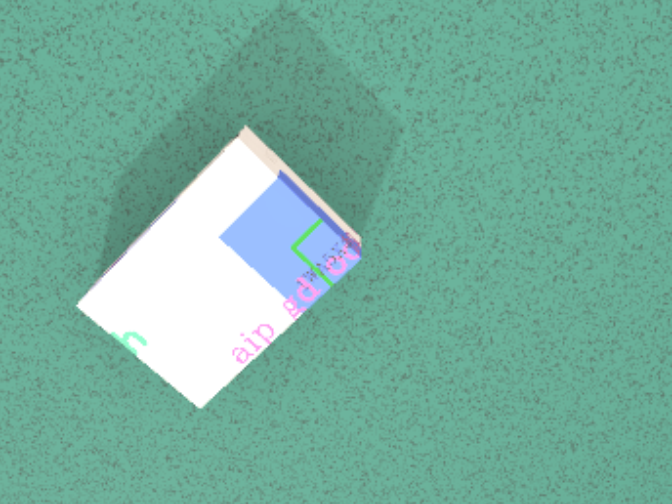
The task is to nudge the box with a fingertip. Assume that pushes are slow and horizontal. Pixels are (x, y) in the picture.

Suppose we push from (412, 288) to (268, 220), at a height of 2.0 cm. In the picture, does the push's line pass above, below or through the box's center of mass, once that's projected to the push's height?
Above it

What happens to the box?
It slides, and turns counterclockwise by about 35° (seen from above).
